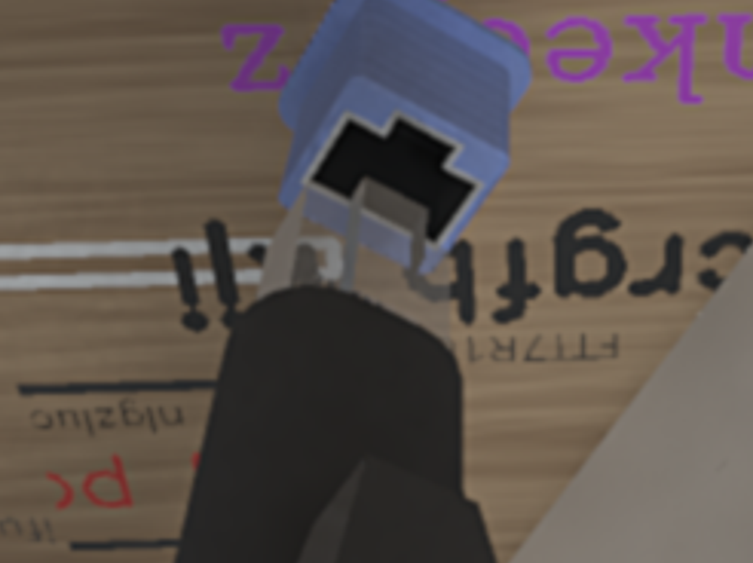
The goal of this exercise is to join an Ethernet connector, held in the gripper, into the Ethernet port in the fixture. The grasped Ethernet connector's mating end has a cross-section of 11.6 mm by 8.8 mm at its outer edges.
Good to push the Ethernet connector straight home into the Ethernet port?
Not yet. Tilt the Ethernet connector's rear end 3 degrees away from the camera, pivoting on its tip. Shift the Ethernet connector 2 mm right and 3 mm away from the camera. Then push it straight in.

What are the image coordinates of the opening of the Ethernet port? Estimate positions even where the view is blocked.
(393, 182)

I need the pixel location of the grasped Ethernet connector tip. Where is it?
(359, 247)

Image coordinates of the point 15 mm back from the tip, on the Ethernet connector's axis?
(346, 368)

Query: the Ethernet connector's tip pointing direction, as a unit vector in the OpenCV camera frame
[-0.07, -0.57, 0.82]

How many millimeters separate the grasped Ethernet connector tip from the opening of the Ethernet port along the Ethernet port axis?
14 mm

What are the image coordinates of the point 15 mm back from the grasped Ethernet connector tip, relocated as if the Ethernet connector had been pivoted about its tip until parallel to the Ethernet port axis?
(340, 377)

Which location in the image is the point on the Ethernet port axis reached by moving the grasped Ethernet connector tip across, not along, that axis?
(381, 280)

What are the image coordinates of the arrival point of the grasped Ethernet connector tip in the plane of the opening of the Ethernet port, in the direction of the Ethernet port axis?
(373, 151)
